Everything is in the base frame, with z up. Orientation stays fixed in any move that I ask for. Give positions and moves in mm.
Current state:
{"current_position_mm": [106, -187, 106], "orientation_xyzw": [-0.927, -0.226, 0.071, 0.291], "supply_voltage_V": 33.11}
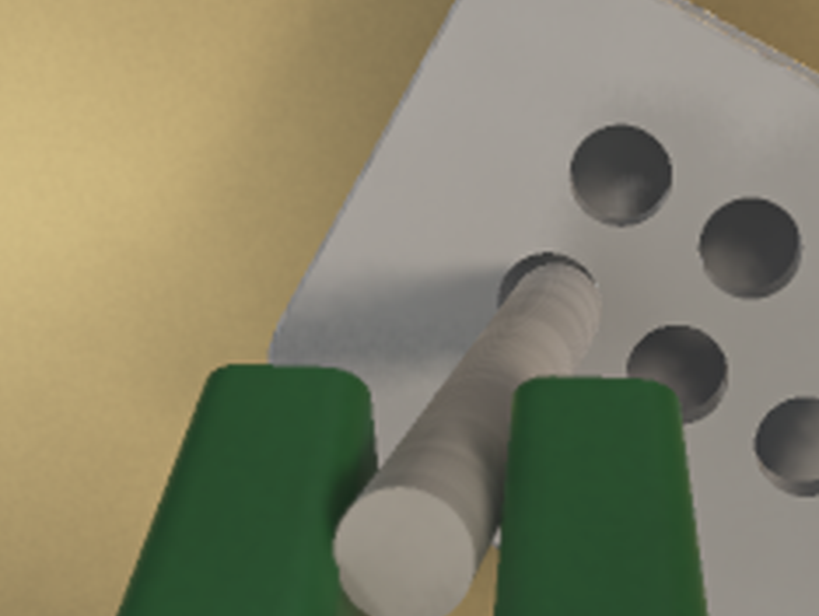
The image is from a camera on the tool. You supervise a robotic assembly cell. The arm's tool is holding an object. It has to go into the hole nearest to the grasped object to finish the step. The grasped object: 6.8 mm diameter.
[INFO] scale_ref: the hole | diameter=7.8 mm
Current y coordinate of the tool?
-187
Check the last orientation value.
[-0.927, -0.226, 0.071, 0.291]
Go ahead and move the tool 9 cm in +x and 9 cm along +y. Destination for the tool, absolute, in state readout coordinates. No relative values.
[196, -97, 106]
